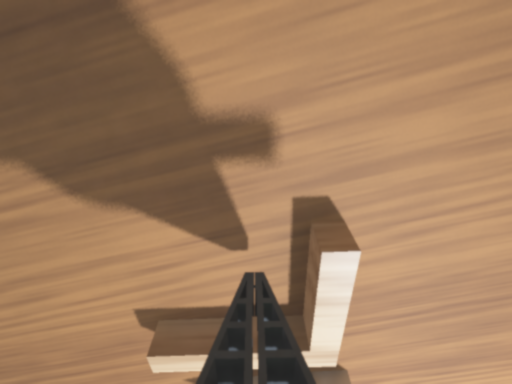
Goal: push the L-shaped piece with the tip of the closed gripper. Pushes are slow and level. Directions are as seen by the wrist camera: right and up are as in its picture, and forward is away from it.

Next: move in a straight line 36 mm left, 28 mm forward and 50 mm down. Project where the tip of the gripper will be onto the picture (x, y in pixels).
(187, 355)

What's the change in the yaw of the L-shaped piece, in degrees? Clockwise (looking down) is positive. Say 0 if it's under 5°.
-13
